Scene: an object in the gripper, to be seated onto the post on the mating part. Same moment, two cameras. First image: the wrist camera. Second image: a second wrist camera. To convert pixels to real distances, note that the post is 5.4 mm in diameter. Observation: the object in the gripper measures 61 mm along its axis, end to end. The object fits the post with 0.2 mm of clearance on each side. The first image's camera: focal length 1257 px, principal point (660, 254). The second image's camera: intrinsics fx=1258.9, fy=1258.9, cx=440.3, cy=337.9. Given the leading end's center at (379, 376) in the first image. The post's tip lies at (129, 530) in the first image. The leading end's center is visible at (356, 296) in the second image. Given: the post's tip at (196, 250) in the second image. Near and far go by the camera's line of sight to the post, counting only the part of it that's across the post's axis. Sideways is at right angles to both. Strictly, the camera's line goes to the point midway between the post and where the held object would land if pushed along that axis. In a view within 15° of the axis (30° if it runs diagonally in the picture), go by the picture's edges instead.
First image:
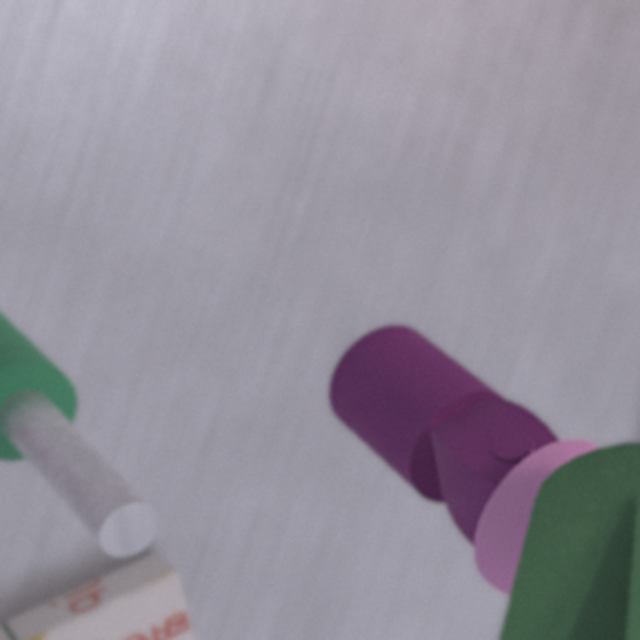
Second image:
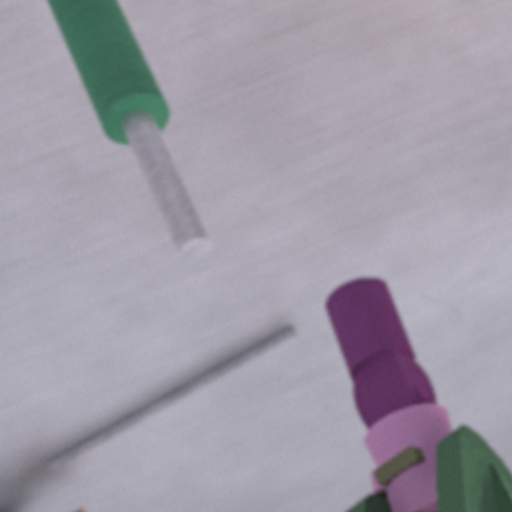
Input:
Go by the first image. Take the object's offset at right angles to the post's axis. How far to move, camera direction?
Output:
1.0 mm toward the camera.
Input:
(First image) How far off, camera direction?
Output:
1.0 mm too far from the camera.
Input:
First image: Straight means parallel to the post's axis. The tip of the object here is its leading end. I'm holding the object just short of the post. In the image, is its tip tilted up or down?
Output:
Up
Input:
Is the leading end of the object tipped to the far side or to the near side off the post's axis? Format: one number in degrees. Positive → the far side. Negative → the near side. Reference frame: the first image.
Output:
-4.9
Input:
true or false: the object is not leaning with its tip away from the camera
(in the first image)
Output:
true
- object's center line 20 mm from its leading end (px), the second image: (395, 399)
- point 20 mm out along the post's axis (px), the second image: (240, 348)
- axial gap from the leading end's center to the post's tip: 10.8 mm
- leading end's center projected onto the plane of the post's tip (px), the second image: (330, 248)
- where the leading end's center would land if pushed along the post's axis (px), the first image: (322, 338)
